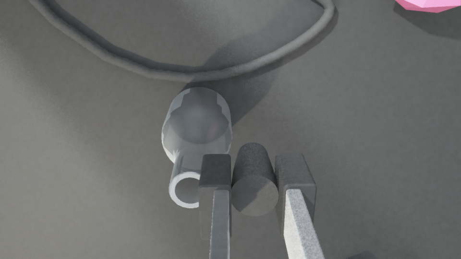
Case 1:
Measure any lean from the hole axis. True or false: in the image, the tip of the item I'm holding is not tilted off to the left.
True
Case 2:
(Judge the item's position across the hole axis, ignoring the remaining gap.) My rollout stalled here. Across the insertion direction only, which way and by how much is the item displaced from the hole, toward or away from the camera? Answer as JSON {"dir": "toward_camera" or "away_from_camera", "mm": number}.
{"dir": "toward_camera", "mm": 30.2}
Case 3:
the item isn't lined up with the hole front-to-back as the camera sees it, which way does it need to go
back, away from the camera
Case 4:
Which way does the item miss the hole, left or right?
right
